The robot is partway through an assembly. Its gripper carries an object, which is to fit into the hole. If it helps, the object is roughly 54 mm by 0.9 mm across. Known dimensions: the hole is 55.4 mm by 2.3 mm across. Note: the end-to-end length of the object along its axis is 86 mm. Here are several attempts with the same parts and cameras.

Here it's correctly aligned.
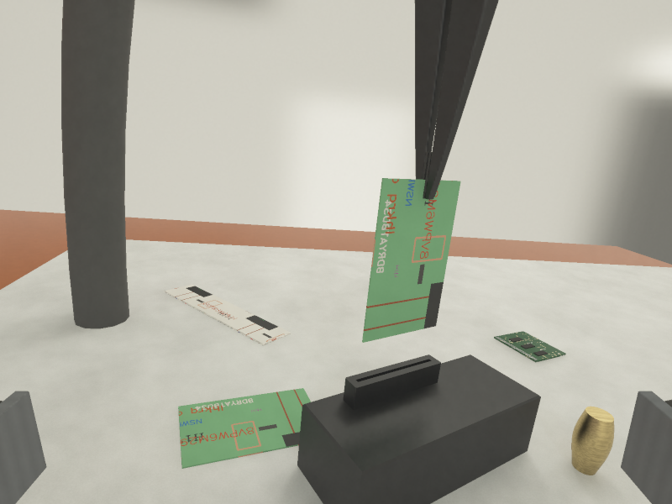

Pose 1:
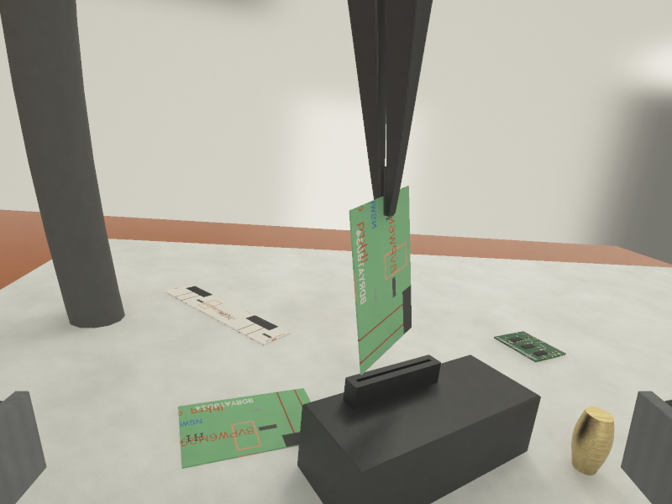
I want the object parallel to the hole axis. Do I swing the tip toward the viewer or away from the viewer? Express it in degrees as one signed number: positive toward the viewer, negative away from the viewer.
6
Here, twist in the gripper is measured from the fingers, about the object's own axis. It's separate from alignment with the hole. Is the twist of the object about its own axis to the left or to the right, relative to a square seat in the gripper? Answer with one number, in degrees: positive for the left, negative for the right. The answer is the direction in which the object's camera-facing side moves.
-20
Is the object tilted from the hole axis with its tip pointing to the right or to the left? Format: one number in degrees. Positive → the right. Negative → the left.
9
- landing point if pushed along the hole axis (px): (384, 373)

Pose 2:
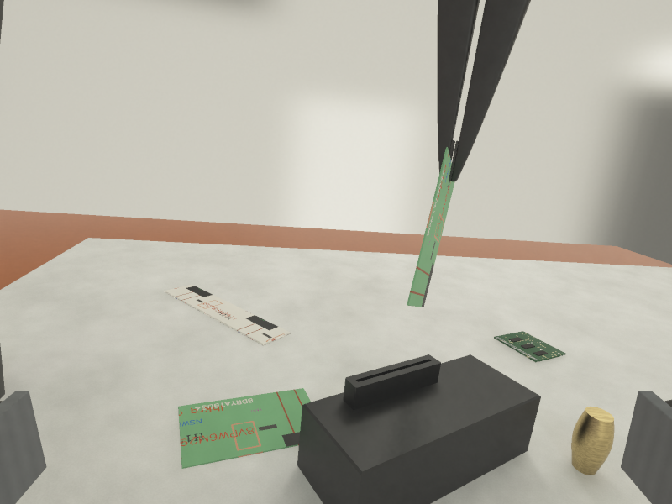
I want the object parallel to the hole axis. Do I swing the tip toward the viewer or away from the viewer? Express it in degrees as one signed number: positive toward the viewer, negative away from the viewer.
-20
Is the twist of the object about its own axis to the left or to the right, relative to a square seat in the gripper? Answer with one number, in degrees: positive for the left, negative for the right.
0
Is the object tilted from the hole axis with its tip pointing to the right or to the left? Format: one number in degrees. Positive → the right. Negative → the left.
-5
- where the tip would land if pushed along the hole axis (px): (407, 361)

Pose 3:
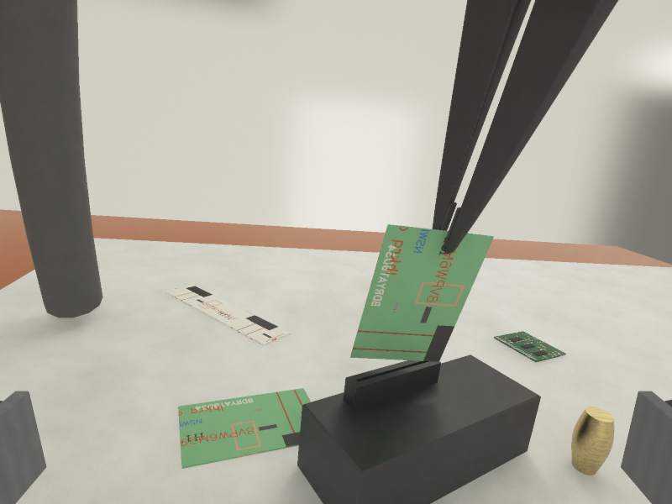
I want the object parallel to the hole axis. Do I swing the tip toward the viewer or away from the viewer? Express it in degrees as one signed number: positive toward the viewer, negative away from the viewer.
14
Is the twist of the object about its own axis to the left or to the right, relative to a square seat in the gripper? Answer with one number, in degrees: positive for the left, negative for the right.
30
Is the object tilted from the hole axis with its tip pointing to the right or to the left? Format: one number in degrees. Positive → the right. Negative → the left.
-9
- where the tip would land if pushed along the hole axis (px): (394, 367)
